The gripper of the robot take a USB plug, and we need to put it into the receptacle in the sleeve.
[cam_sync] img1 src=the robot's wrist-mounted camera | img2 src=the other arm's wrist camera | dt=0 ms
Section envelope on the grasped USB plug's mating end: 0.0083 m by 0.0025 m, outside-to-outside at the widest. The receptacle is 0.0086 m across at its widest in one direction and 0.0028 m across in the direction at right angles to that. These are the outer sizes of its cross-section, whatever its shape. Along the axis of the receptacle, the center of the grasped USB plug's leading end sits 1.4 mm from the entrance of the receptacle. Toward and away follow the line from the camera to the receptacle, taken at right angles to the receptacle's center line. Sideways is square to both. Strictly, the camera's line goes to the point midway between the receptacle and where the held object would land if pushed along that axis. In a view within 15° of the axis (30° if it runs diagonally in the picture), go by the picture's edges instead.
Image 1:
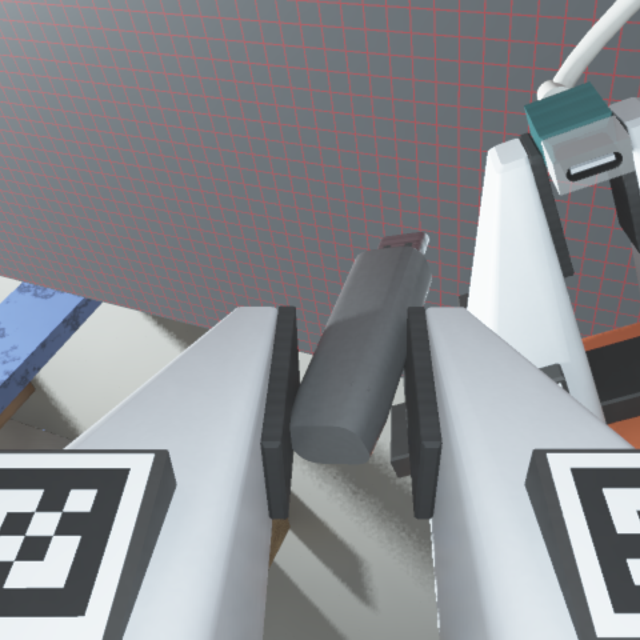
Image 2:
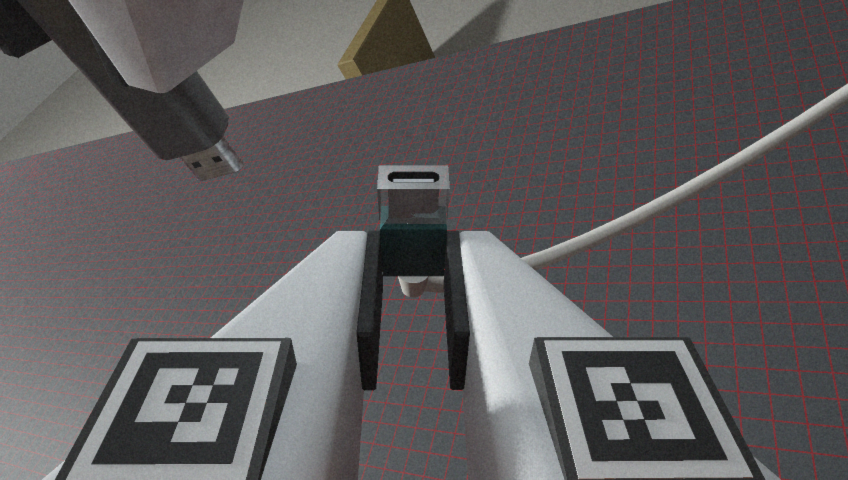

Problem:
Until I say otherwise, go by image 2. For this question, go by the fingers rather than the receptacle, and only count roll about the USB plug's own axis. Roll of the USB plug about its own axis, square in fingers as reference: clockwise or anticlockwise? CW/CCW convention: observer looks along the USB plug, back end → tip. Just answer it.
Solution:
anticlockwise
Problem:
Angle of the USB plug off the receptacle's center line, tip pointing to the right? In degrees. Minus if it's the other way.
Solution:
18
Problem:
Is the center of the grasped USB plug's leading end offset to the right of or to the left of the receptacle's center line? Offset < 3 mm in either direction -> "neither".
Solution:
left
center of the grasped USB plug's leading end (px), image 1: [404, 239]
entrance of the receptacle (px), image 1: [594, 167]
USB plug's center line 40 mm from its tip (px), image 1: [327, 443]
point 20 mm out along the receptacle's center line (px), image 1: [636, 238]
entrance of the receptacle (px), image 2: [413, 176]
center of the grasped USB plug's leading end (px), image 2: [221, 172]
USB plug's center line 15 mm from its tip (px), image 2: [159, 94]
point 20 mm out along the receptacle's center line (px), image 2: [413, 64]
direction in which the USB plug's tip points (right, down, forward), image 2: [0.30, 0.64, 0.71]
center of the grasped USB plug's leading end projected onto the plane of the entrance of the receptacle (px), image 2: [223, 178]
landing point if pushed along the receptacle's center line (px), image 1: [404, 234]
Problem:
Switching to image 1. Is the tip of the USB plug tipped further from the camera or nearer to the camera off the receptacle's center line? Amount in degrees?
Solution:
nearer, 1 degree
